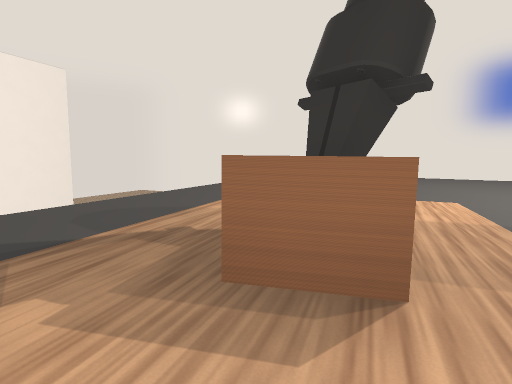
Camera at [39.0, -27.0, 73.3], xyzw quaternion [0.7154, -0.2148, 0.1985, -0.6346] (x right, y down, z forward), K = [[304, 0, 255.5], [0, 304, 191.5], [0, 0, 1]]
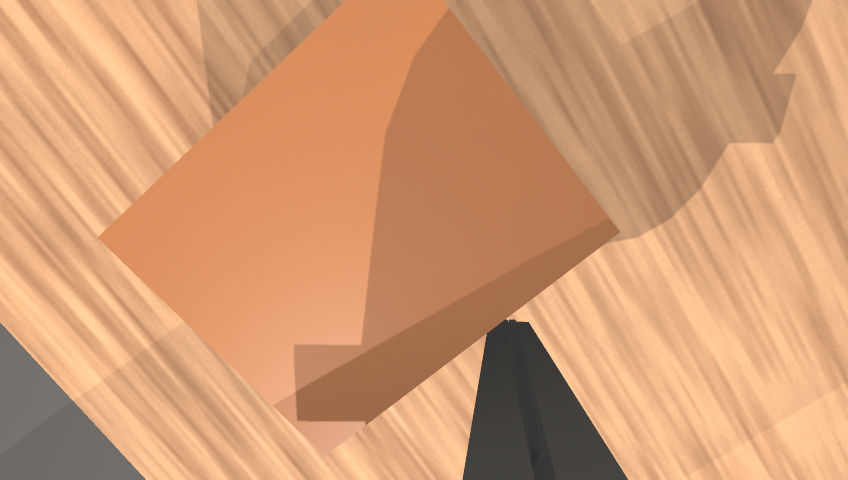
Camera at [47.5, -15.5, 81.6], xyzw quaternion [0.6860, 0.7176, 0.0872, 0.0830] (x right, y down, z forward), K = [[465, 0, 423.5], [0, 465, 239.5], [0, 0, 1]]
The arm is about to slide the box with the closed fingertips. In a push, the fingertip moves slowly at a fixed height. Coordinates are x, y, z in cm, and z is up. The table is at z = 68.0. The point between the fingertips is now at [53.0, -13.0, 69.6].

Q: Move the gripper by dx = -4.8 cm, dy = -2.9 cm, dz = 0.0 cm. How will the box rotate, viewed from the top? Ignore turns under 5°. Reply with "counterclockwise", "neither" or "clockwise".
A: counterclockwise
